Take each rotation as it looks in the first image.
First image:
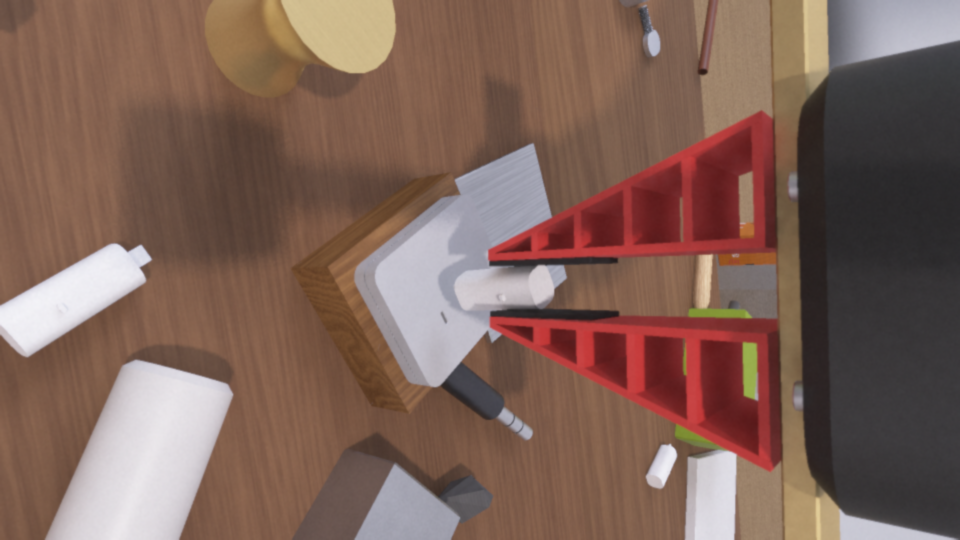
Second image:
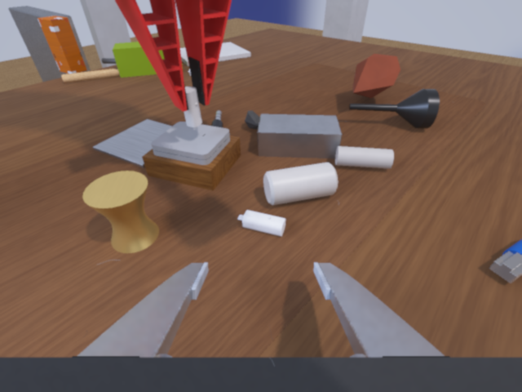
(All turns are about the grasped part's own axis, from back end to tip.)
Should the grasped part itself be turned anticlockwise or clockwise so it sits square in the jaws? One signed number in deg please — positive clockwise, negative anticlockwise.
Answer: 27.2

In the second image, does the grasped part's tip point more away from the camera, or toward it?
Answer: Away
